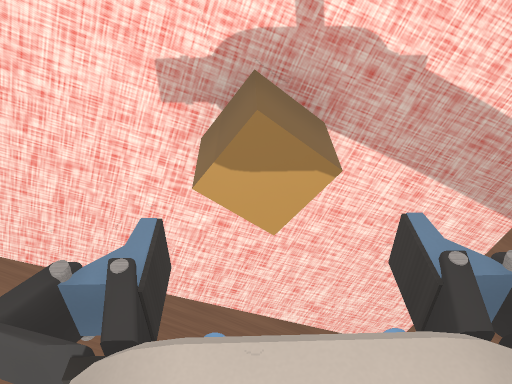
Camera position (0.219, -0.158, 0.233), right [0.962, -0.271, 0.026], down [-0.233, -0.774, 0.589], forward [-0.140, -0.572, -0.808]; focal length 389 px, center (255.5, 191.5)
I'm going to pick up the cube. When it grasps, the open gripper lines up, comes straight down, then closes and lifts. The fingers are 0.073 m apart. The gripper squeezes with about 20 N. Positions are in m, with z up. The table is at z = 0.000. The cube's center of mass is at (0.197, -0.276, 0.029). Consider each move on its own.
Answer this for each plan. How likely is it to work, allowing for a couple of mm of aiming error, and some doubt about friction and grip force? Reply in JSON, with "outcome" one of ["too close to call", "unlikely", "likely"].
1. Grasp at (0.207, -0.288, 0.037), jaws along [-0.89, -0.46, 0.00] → {"outcome": "likely"}
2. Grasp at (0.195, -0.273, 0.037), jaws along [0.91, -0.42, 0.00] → {"outcome": "unlikely"}
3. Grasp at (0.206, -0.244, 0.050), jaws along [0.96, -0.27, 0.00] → {"outcome": "unlikely"}
